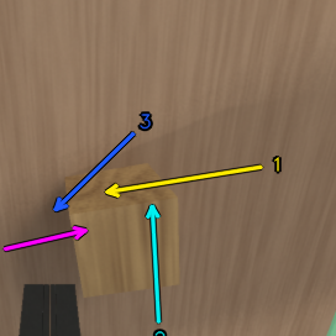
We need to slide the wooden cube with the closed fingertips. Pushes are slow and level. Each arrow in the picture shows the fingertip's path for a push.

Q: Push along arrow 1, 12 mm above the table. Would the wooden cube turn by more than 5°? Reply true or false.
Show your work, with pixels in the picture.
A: The push goes from [260, 167] to [107, 192].
In the picture, it goes mostly left.
The center of mass is at [117, 226]. Projected to the push's height, it's at [114, 218].
The push's line passes above the center of mass.
Pushing left, above the center of mass, turns it counterclockwise.
Answer: true
